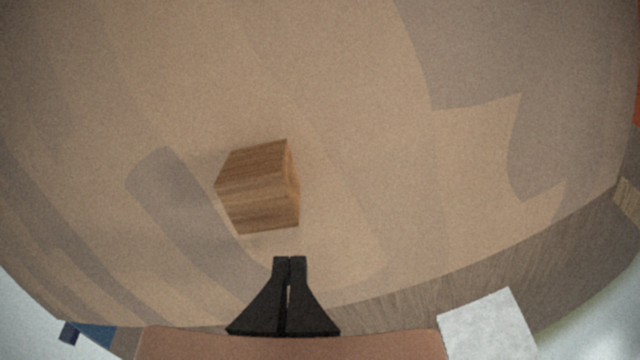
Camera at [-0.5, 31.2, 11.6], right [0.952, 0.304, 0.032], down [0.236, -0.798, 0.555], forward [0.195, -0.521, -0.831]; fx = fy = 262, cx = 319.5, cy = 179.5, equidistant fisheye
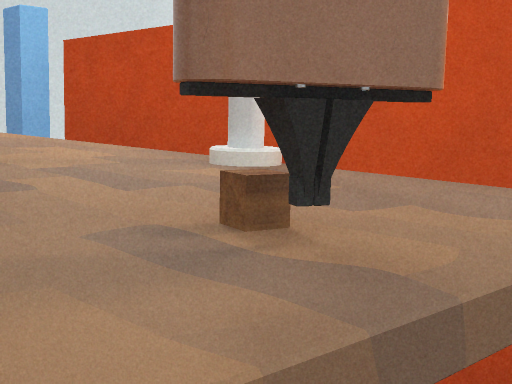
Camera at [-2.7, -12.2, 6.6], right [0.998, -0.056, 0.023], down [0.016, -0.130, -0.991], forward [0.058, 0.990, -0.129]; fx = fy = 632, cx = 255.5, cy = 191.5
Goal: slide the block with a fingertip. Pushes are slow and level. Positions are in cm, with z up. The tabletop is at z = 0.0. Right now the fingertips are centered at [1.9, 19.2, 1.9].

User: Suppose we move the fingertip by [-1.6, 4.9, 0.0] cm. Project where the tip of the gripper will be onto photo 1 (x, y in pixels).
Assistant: [280, 188]

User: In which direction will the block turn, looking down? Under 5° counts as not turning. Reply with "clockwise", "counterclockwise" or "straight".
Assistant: counterclockwise
